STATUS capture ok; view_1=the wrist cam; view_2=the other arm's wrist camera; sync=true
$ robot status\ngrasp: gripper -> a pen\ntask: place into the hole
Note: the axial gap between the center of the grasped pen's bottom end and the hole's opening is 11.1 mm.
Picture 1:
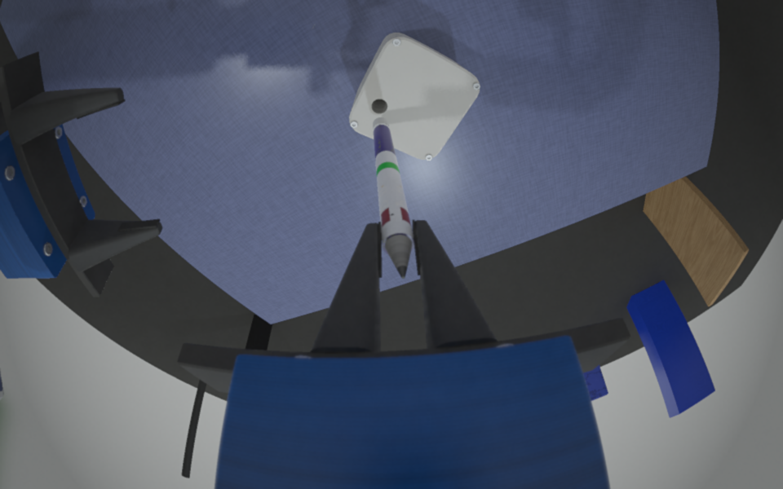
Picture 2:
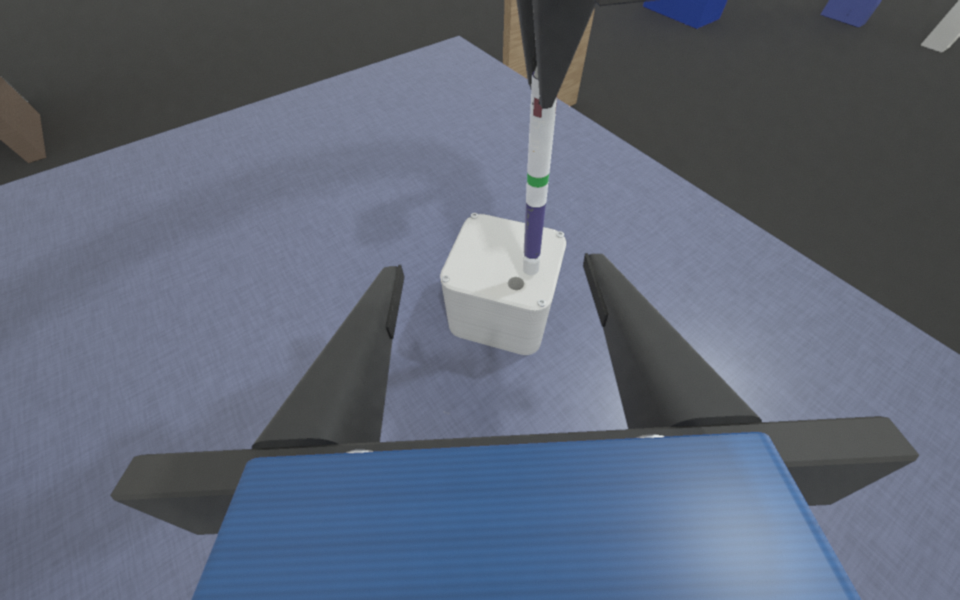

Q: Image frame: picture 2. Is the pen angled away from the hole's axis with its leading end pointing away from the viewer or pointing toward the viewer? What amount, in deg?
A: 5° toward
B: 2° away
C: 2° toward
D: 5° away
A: C
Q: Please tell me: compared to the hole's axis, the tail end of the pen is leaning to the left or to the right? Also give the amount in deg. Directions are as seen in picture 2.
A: left, 3°
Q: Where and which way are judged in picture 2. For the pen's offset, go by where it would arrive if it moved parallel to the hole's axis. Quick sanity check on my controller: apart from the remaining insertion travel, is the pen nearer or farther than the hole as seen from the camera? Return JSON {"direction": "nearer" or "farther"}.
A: {"direction": "farther"}
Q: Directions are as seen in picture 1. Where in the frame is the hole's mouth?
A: (379, 106)
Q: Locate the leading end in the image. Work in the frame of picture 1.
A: (380, 124)
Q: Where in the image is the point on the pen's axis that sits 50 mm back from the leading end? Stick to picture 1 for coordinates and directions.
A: (385, 158)
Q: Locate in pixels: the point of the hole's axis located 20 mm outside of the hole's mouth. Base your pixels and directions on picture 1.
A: (379, 116)
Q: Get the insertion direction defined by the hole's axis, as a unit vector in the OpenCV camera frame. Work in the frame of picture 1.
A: [-0.03, -0.71, 0.70]
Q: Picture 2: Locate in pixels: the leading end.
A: (530, 270)
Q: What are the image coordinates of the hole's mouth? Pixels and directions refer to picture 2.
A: (515, 283)
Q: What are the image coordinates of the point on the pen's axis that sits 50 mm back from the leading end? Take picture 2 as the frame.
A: (535, 204)
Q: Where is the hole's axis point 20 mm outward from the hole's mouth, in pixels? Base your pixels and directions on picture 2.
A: (518, 263)
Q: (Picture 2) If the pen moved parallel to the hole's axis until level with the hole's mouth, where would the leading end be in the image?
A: (529, 280)
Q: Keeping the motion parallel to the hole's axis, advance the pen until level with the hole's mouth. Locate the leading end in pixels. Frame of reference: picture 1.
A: (380, 118)
